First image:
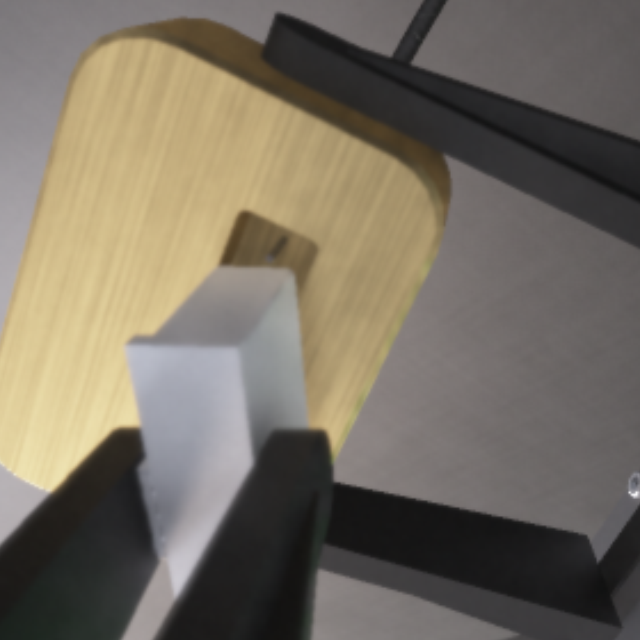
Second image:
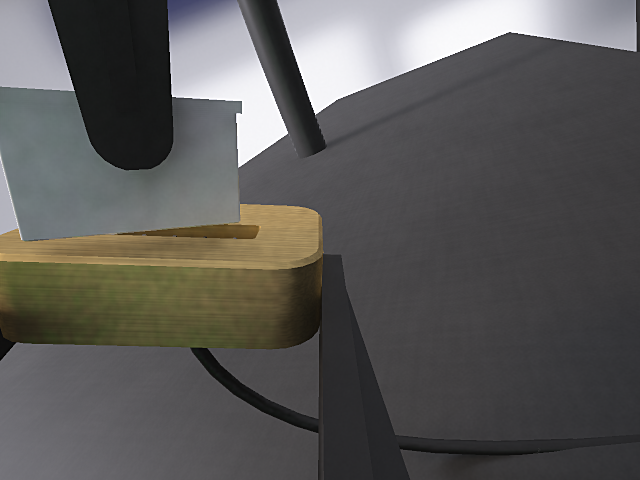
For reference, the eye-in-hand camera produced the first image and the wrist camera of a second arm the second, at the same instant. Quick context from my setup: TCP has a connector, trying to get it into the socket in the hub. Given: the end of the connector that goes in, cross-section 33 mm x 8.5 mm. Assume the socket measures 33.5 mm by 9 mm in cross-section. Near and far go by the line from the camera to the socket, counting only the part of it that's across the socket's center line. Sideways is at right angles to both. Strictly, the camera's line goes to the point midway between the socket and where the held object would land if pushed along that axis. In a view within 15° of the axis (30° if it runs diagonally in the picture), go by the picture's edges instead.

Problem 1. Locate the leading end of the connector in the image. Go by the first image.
(269, 403)

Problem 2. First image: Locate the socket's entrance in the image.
(229, 352)

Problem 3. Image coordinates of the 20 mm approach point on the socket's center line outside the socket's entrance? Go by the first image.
(166, 446)

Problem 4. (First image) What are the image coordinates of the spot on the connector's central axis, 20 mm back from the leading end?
(214, 509)

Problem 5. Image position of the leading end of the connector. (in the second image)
(143, 224)

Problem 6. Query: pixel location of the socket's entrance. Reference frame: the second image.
(173, 229)

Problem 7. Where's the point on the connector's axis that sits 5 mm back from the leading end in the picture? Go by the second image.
(139, 197)

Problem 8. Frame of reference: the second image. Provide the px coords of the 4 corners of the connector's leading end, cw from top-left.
(33, 226), (231, 212), (241, 223), (20, 242)

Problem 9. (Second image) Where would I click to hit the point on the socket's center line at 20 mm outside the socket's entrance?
(162, 122)

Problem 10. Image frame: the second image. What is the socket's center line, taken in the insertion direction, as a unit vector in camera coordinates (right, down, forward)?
[-0.04, 0.94, 0.34]

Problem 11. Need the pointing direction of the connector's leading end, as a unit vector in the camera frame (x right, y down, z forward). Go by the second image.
[-0.04, 0.94, 0.34]

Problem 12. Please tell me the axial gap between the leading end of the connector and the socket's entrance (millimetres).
3 mm

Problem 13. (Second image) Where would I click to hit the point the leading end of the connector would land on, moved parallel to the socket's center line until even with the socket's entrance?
(145, 239)

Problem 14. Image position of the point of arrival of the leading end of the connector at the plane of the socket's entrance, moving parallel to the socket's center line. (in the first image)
(275, 392)

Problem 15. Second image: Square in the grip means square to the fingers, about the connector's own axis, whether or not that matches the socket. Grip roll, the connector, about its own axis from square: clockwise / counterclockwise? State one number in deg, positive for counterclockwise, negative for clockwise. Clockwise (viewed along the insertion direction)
-1.0

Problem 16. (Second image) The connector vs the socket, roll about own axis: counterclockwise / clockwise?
counterclockwise

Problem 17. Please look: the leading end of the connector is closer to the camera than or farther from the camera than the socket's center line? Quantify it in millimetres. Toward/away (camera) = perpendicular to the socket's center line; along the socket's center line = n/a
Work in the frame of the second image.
closer, 5 mm

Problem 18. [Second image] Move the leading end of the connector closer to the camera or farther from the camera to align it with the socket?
farther

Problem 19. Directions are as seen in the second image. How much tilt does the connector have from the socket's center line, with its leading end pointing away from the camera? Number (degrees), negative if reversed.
-0.1

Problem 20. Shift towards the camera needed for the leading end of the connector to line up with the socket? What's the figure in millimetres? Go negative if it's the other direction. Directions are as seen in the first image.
2

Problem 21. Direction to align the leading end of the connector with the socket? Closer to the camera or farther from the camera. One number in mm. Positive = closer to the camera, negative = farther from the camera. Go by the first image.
2
